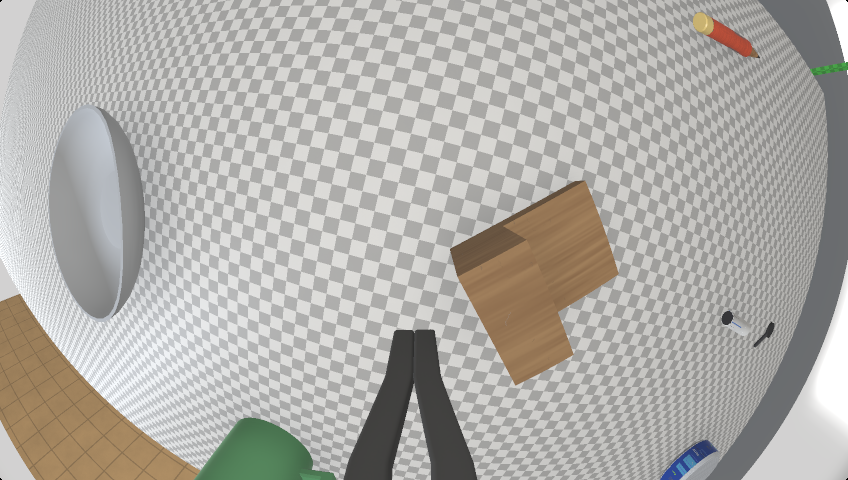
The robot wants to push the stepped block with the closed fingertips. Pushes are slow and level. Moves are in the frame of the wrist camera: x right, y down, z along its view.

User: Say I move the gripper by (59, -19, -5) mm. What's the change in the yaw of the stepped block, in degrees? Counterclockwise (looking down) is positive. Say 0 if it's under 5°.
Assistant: 0
